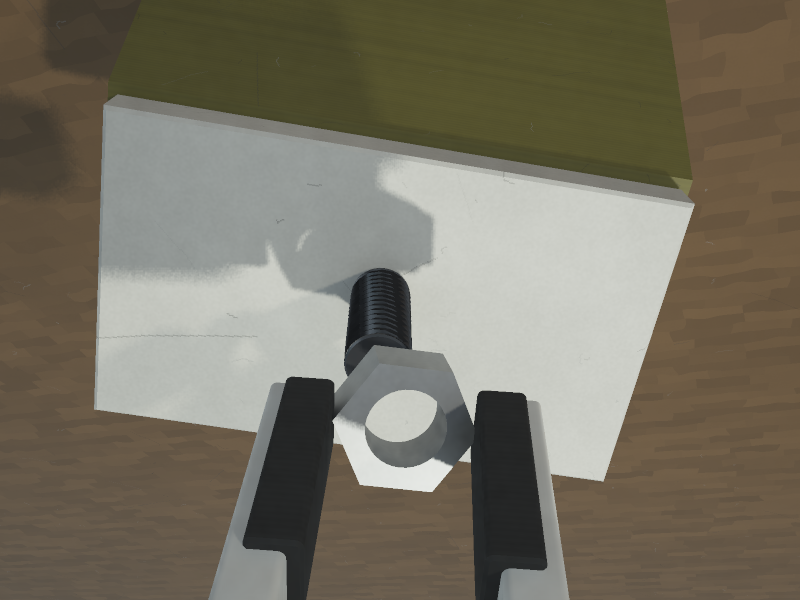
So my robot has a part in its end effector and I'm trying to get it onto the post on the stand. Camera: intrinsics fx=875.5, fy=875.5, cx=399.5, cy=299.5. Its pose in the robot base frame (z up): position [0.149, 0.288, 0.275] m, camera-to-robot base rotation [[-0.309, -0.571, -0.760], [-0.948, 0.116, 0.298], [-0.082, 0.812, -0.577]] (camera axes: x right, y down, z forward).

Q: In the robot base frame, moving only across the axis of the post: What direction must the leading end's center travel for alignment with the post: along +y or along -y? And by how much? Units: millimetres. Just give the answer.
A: 2.7 mm +y

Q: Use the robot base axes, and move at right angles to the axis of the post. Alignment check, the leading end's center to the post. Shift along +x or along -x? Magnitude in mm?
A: 3.1 mm +x

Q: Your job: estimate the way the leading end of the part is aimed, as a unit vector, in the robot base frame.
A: [-0.58, 0.37, -0.73]

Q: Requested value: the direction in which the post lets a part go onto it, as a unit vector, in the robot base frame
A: [-0.45, 0.23, -0.87]

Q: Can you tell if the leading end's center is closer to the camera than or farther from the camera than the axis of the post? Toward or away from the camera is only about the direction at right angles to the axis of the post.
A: Farther

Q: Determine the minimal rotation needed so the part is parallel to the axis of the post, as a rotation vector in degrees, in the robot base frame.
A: [-9, -10, 2]

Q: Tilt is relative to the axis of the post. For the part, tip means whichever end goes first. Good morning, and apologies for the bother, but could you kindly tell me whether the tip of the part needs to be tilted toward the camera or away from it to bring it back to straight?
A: Toward

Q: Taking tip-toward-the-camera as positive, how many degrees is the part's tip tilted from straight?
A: -12 degrees

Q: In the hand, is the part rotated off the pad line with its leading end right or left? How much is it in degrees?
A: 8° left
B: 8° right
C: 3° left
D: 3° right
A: A

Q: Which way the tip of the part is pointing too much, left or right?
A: It points too much to the left.

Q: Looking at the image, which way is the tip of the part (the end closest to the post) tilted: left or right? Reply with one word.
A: left

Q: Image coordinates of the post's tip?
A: (378, 365)

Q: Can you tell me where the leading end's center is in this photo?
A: (398, 405)

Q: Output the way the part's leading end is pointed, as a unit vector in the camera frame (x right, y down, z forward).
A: [-0.11, -0.22, 0.97]

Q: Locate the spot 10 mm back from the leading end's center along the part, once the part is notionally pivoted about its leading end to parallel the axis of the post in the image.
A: (399, 441)

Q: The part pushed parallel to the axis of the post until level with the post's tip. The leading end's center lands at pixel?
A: (398, 378)
